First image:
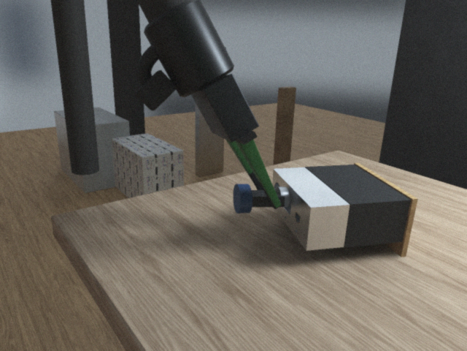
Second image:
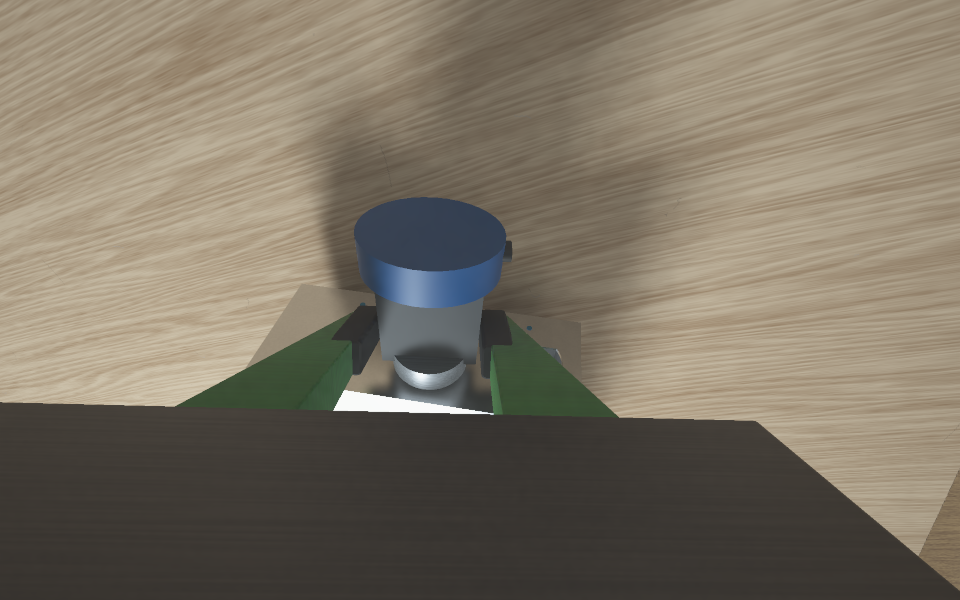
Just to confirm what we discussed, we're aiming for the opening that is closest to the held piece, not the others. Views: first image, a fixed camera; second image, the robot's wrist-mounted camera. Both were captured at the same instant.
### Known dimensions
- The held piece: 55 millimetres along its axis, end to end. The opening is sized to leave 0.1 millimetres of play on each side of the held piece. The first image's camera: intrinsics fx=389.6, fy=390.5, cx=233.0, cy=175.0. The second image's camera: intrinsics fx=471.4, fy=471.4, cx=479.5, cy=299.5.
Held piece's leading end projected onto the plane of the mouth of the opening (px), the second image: (430, 363)
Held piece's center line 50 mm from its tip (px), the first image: (240, 198)
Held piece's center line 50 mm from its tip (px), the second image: (431, 245)
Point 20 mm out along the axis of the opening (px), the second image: (434, 306)
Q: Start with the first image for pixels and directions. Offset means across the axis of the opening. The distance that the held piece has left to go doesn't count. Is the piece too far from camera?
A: No
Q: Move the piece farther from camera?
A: Yes
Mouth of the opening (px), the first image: (286, 204)
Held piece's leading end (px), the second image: (430, 360)
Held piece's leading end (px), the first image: (285, 198)
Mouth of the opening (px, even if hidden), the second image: (435, 347)
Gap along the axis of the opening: 1.6 mm
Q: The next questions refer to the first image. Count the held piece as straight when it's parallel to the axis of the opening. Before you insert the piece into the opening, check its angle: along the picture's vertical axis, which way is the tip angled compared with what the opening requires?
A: Down
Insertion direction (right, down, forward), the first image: [0.97, -0.05, 0.22]
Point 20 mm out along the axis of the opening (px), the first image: (269, 205)
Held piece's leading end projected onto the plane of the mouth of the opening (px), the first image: (287, 198)
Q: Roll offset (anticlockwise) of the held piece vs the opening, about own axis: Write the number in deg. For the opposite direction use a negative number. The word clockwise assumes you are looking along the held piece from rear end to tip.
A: 9
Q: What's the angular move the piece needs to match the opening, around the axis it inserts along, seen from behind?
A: 9 degrees clockwise
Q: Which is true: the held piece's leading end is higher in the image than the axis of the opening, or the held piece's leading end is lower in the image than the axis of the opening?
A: Higher
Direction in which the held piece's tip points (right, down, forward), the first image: [0.98, 0.01, 0.20]
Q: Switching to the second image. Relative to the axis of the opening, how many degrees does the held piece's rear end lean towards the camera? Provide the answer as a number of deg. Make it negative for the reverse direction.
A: 3
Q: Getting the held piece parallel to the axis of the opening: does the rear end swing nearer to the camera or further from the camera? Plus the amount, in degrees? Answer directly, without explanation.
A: Further, 3°
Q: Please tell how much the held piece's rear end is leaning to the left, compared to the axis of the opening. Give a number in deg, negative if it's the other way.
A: -1
